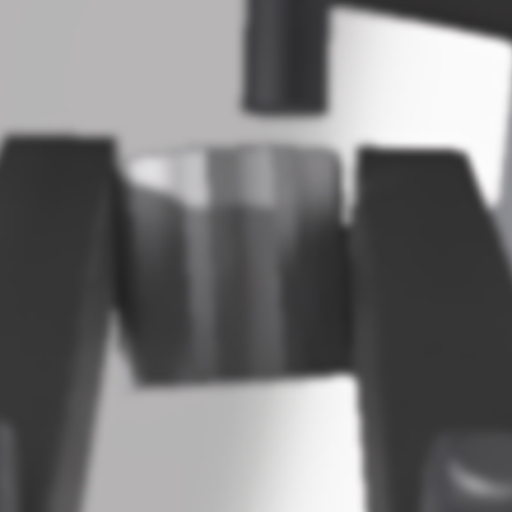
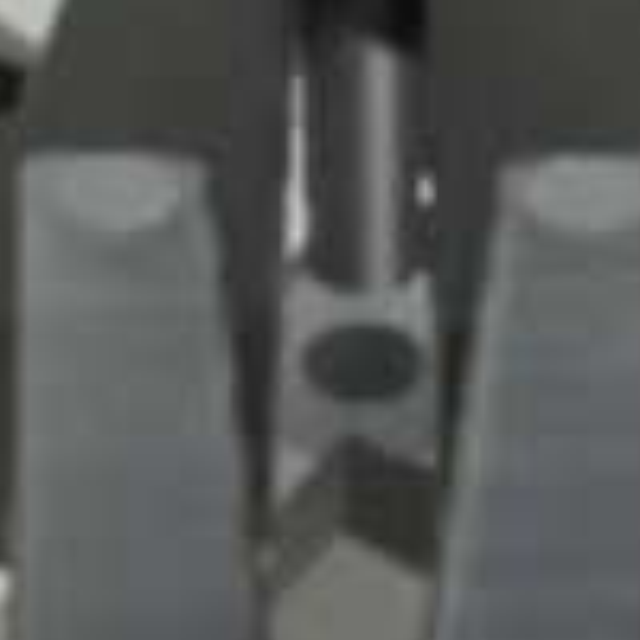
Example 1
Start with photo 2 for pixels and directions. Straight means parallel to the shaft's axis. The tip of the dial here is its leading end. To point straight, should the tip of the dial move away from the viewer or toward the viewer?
away
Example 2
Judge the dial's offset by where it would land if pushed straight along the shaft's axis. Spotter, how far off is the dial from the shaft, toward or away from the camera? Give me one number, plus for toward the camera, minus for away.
+4 mm
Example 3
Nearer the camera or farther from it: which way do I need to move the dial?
Farther from it.
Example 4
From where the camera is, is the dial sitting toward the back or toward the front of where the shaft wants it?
front
